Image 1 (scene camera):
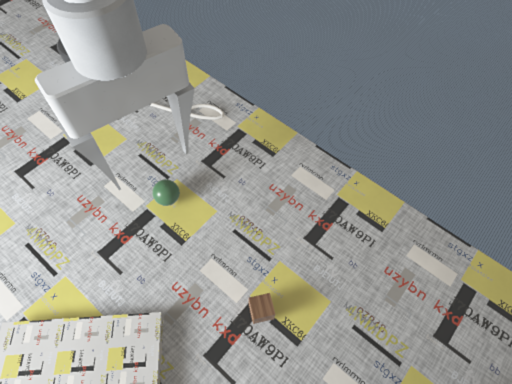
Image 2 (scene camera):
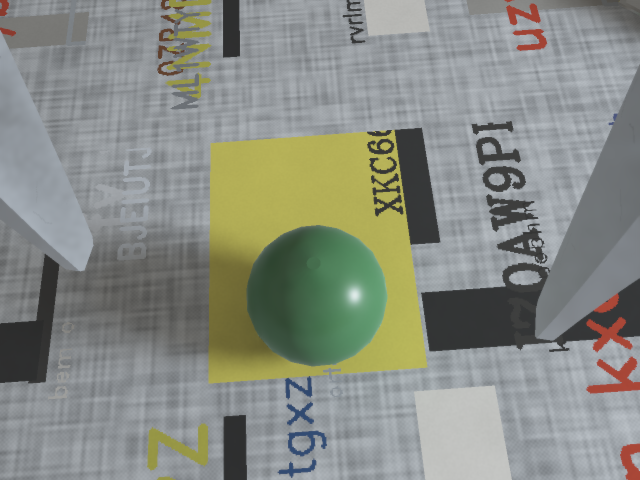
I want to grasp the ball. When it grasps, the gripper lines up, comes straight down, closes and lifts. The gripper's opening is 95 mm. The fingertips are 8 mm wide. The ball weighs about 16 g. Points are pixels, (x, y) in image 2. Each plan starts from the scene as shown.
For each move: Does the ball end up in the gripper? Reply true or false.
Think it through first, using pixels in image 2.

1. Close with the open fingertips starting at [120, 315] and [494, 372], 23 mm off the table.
Way in: clear.
The fingers overlap it by 10 mm from their tips.
They meet a corner or a slope.
That's too steep for friction to hold.
Answer: false

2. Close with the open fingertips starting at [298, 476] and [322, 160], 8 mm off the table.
Way in: clear.
The fingers overlap it by 29 mm from their tips.
Width at the pads: 37 mm
Once gripped, the pads press on it head-on.
Weight: about 16 g
Center of mass: [316, 295], 2 mm horizontally from the middle of where it's gripped
The pads can hold that.
Answer: true

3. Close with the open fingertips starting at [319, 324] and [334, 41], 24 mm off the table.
Way in: a finger hits the ball at [311, 310].
Answer: false

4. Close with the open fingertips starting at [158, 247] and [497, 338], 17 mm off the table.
Way in: clear.
The fingers overlap it by 20 mm from their tips.
Width at the pads: 36 mm
Once gripped, the pads press on it head-on.
Weight: about 16 g
Center of mass: [316, 295], 2 mm horizontally from the middle of where it's gripped
The pads can hold that.
Answer: true
